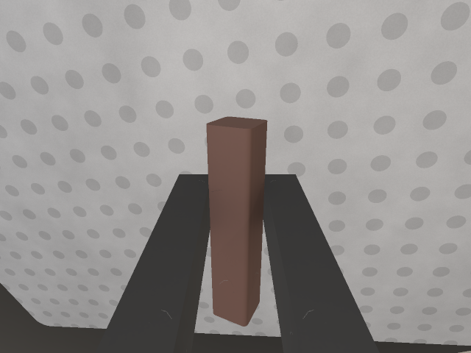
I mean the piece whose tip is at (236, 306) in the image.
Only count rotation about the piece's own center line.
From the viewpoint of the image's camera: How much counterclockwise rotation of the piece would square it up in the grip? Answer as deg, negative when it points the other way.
26
